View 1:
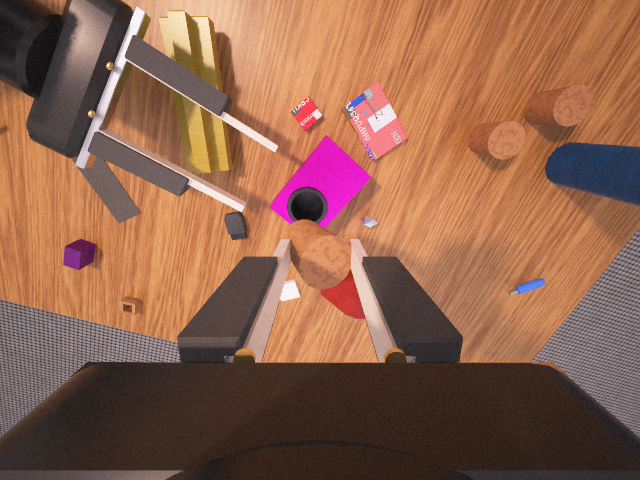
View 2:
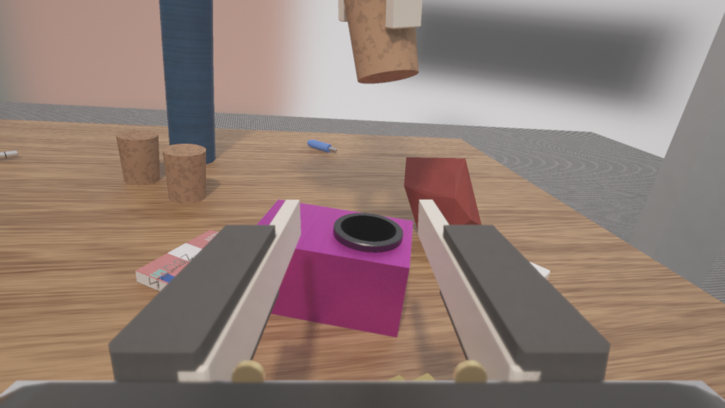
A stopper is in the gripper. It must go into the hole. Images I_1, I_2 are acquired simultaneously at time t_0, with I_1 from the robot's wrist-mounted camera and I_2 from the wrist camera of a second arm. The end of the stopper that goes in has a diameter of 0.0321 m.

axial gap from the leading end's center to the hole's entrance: 84 mm
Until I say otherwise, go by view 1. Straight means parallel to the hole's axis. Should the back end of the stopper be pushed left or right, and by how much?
Left, 21°
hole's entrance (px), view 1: [307, 207]
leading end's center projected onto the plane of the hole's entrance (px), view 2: [368, 227]
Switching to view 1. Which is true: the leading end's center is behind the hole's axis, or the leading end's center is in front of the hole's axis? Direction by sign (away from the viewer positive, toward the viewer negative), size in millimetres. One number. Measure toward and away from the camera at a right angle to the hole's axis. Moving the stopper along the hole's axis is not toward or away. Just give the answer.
0
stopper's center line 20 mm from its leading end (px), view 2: [382, 35]
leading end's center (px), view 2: [387, 77]
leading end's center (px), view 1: [303, 239]
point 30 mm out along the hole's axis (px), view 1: [306, 217]
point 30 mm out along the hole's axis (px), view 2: [374, 179]
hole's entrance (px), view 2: [368, 227]
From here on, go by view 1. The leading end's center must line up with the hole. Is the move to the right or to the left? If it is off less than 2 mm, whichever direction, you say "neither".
neither
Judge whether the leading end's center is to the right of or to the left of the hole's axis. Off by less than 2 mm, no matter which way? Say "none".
none
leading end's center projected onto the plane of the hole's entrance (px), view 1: [307, 207]
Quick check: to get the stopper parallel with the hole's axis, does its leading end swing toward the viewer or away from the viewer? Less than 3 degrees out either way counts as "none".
toward
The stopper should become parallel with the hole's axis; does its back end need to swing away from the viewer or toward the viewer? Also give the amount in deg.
away, 5 degrees
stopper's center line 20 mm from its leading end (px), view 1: [313, 249]
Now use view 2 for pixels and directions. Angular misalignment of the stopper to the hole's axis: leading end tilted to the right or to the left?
right
